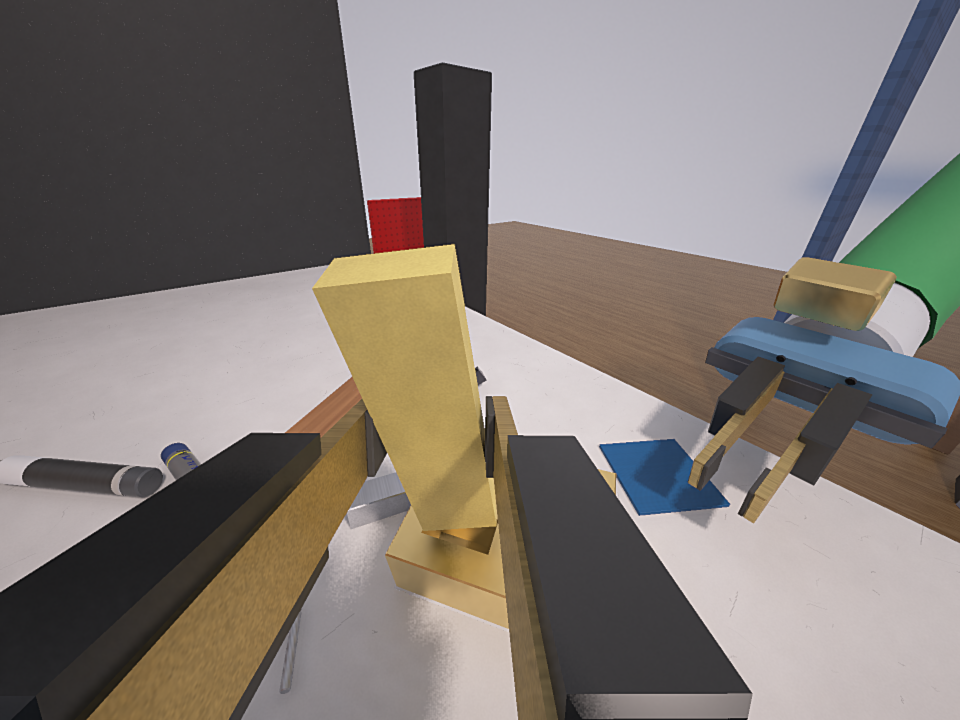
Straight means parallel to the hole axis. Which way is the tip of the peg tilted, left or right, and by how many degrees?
Right, 6 degrees
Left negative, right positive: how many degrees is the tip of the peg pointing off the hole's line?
6°
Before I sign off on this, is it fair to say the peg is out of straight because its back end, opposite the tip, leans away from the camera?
No
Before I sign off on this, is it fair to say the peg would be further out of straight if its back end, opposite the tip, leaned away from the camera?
No
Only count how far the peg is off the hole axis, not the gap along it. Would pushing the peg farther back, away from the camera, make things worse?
Yes
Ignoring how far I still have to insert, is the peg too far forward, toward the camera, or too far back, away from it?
It's too far back.
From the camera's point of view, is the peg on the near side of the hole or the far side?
The far side.
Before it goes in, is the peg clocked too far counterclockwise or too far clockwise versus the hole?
counterclockwise
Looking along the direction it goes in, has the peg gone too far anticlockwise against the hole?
Yes
